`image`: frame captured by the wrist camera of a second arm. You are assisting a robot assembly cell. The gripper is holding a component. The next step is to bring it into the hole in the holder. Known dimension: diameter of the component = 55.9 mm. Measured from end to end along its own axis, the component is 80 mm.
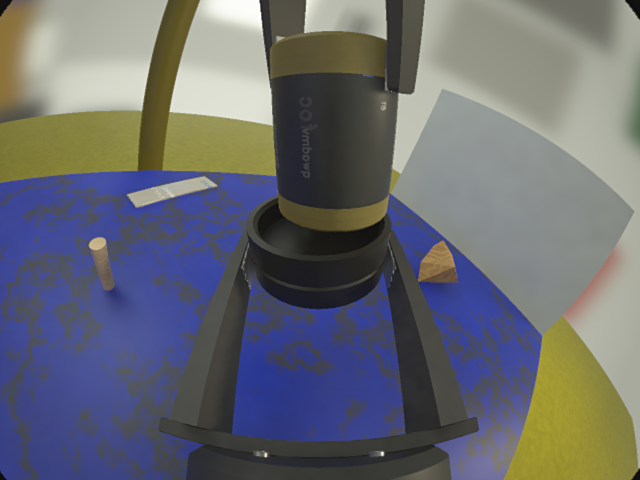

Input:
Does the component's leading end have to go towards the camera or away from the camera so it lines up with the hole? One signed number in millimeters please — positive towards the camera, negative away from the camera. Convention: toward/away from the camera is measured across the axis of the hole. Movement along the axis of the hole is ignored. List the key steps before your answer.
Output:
Leading end at (333, 206), hole at (318, 215)
Gap along the axis ≈ 0.3 mm
Pushed straight in, it lands at (333, 206)
Its miss has a component of 9.0 px away from the camera
Scale that way ≈ 0.89 px/mm
Offset = 9.0 / 0.89 = 10.1 mm
Answer: 10.1
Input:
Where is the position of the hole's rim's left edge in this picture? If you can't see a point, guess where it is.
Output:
(258, 215)
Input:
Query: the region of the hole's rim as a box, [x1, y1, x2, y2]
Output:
[257, 191, 380, 252]
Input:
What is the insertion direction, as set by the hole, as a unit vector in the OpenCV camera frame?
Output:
[0.00, 0.82, 0.57]
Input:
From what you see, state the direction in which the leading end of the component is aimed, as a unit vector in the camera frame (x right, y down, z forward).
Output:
[0.00, 0.82, 0.57]
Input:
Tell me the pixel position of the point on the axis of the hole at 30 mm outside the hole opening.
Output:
(318, 155)
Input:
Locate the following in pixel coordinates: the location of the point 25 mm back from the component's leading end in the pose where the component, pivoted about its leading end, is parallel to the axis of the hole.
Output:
(334, 159)
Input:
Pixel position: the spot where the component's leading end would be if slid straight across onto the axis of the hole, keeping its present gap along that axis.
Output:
(318, 214)
